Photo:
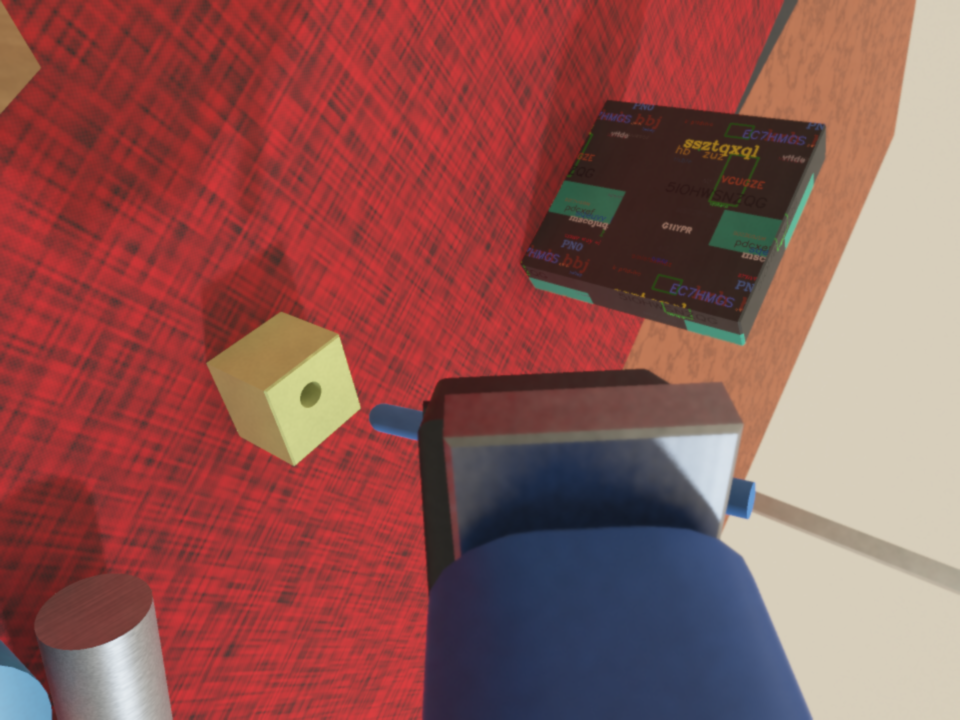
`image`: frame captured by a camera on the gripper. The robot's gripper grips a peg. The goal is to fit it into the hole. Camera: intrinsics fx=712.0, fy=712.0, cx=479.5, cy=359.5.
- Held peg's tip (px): (372, 415)
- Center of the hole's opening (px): (310, 394)
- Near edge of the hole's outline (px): (301, 390)
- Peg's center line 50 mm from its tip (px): (614, 469)
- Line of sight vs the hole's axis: 47°
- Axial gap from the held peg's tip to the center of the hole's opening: 17.7 mm
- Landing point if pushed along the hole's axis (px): (311, 387)
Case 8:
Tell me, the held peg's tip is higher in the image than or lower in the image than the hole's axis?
Higher
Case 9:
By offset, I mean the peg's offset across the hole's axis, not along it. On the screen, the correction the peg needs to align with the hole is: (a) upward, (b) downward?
(b) downward
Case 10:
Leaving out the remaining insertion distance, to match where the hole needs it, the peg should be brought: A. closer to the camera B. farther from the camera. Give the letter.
B
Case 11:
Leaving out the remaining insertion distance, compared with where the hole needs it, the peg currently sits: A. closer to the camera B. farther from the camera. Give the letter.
A
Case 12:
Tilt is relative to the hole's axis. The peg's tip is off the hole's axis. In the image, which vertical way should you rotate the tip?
Up
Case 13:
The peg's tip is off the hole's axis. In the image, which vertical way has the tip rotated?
Down
